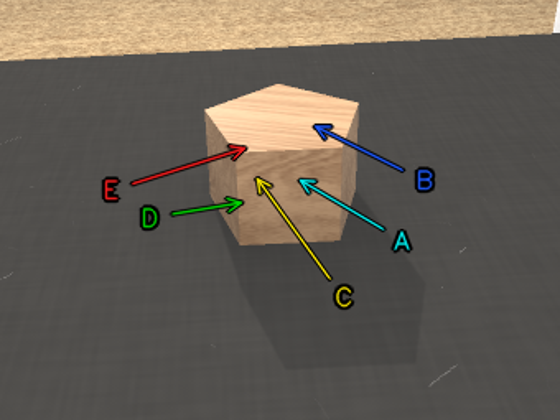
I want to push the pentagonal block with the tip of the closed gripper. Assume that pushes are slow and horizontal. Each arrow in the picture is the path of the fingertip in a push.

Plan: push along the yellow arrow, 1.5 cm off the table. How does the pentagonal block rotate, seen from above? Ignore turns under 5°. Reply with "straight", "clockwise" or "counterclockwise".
clockwise
